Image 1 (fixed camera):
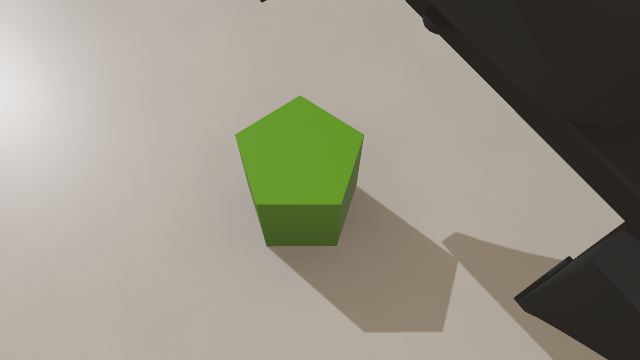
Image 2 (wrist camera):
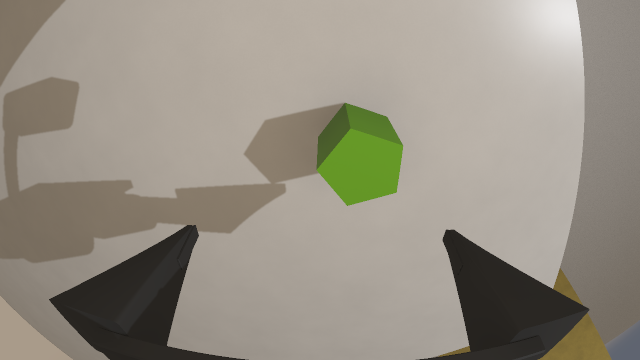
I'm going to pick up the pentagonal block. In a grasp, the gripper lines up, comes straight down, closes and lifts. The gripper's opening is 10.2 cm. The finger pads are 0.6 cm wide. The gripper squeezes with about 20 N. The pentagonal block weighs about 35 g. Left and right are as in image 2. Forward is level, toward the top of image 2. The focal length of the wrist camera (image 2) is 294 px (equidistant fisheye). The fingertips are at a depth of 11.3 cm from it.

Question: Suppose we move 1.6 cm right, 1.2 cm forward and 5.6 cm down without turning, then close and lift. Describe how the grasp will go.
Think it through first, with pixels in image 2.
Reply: Open fingertips: (256, 145) and (441, 149)
Their height above the table: 1.0 cm
Way in: clear.
The fingers overlap it by 2.7 cm from their tips.
Width at the pads: 3.7 cm
Once gripped, the pads press on it head-on.
Weight: about 35 g
Center of mass: (359, 151), 0.3 cm horizontally from the middle of where it's gripped
The pads can hold that.
Answer: It's held firmly, and lifts cleanly.

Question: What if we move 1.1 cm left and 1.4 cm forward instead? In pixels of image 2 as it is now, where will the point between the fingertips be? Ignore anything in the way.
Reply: (289, 206)
